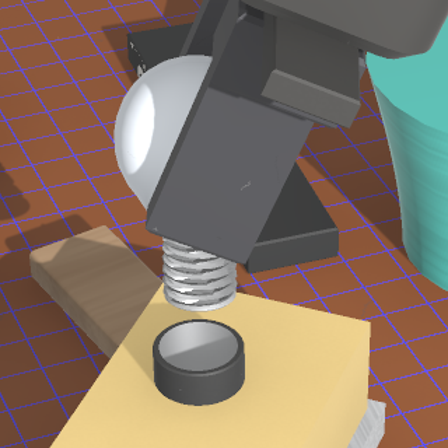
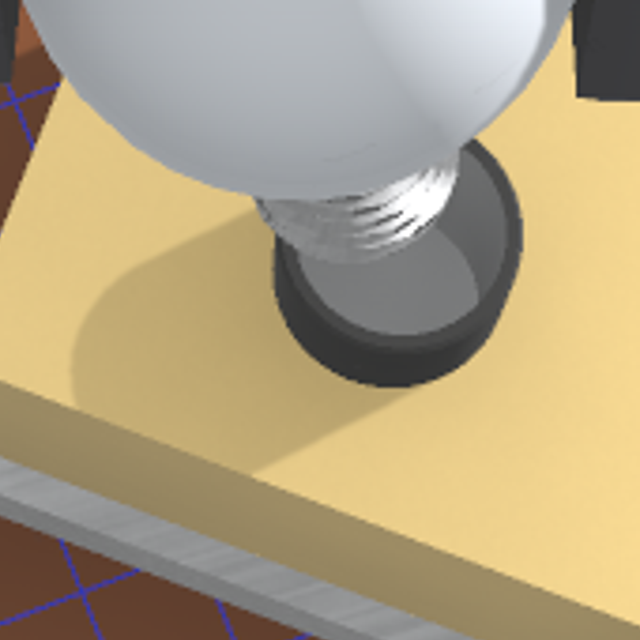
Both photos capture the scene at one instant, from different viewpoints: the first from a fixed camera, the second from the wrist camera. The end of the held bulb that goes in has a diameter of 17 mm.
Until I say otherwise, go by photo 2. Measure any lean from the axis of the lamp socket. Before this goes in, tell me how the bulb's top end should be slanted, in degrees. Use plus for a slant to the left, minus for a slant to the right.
-9.0°
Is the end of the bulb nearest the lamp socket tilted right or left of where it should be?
right
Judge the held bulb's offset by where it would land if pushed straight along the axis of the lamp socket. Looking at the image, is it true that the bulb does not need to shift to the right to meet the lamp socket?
No
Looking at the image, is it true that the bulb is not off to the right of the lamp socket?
Yes
